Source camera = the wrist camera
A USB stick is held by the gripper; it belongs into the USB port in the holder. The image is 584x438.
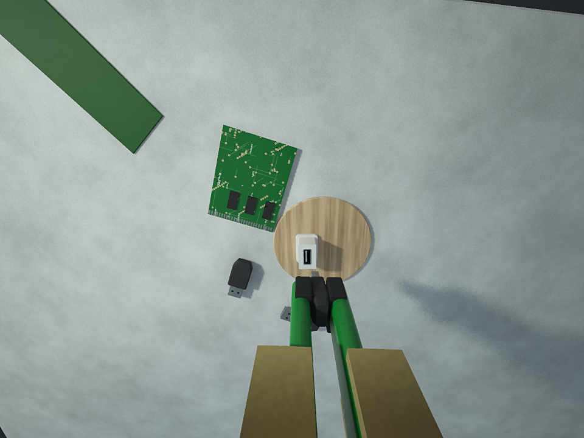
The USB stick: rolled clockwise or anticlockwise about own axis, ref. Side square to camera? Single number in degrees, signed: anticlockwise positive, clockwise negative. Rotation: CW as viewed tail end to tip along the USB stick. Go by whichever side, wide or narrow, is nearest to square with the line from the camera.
-13
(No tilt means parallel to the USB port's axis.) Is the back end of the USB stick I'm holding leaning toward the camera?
Yes.
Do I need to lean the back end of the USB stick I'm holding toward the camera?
No.
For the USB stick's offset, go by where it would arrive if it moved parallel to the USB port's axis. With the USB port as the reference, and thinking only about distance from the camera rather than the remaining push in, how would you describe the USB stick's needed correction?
Further from the camera
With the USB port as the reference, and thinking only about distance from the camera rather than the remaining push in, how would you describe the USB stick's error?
Closer to the camera than the target
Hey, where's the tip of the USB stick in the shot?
x=314, y=280
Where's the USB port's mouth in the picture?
x=307, y=257
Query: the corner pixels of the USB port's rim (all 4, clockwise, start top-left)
x=304, y=249, x=310, y=249, x=310, y=264, x=304, y=264
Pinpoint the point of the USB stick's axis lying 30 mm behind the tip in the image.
x=320, y=307
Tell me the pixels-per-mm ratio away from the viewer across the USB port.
1.2
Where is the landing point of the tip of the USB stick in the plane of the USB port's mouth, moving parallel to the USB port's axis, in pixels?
x=311, y=255
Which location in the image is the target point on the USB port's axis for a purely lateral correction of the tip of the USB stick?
x=309, y=282
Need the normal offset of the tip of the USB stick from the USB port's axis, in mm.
3.8 mm
